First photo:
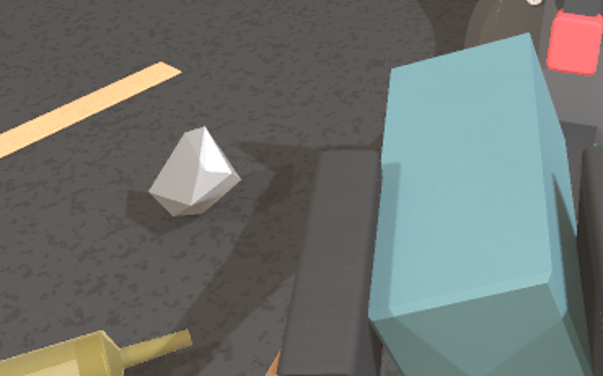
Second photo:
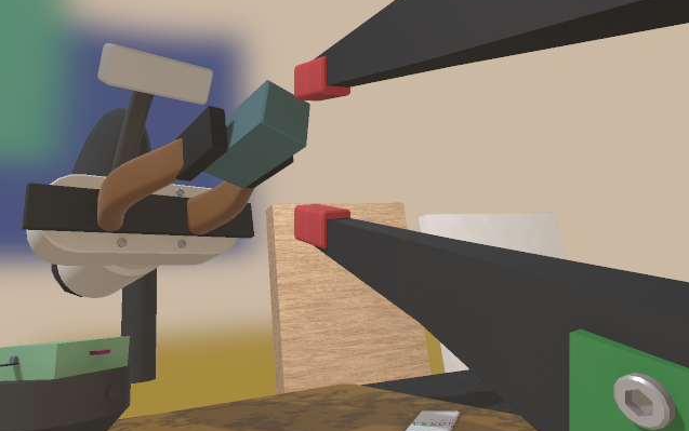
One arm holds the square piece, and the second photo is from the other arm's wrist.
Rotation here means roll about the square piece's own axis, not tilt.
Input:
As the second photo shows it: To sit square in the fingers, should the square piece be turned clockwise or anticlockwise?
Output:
Anticlockwise
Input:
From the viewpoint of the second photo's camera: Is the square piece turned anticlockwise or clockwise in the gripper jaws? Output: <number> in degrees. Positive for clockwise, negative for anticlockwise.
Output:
16.5
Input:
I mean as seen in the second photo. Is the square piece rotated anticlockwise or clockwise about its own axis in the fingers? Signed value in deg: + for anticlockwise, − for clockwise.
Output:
-16.5
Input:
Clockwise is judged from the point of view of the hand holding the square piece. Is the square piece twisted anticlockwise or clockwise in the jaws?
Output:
Anticlockwise
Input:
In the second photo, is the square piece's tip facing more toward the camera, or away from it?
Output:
Toward
